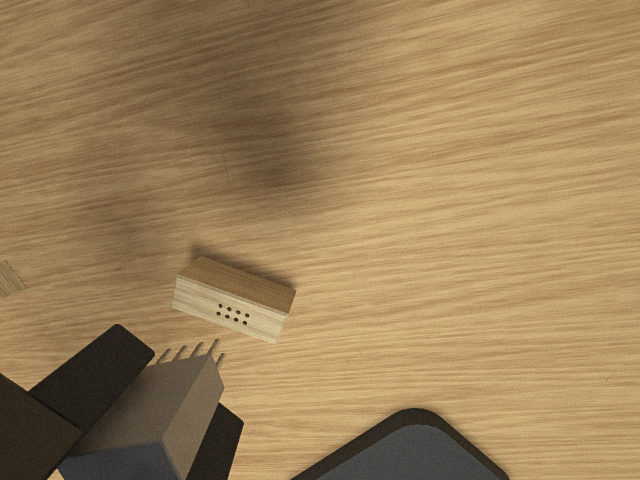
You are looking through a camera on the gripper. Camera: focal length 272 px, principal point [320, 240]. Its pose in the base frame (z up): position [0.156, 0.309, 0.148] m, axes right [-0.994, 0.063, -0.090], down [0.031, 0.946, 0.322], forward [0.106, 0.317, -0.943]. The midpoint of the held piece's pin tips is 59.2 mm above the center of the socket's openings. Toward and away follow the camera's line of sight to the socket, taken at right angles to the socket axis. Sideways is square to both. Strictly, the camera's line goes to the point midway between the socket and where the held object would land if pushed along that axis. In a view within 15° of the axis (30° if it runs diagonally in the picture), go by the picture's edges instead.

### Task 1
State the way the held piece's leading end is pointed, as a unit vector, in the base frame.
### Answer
[0.09, 0.06, -0.99]
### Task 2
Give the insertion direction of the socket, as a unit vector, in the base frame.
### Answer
[0.00, 0.00, -1.00]
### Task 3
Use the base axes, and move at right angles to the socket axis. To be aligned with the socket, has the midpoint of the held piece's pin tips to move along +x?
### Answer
Yes
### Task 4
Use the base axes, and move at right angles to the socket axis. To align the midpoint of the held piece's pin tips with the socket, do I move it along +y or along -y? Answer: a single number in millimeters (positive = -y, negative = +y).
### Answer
-26
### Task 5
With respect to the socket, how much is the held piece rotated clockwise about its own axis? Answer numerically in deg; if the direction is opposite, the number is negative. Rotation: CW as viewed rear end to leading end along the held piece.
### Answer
-32.9
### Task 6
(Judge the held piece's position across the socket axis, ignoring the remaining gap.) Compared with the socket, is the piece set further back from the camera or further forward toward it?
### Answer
Further forward
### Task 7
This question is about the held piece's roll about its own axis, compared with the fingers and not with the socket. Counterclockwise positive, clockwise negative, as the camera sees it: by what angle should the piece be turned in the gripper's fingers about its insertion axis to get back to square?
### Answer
30.1°
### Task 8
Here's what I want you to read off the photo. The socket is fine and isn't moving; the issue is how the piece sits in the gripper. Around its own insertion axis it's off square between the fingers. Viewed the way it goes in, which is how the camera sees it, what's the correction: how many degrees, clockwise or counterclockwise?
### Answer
30.1 degrees counterclockwise
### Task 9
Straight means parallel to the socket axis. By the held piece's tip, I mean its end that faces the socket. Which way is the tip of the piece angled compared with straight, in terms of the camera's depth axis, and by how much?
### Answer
Away from the camera, 6.0°
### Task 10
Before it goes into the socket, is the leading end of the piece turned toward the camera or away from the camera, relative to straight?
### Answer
away
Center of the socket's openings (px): [232, 314]
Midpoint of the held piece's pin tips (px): [196, 353]
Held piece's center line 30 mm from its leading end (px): [128, 455]
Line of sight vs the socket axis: 40.5°
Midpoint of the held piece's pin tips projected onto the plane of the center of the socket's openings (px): [257, 269]
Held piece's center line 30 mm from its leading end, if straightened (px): [117, 462]
